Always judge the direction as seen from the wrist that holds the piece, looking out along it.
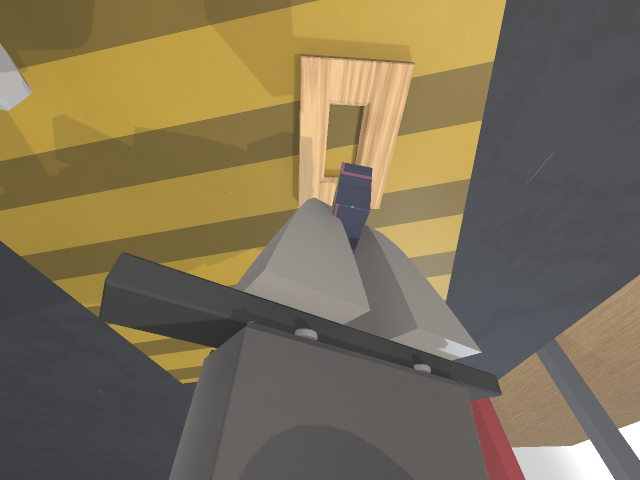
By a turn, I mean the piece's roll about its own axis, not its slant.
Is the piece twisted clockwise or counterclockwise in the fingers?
counterclockwise
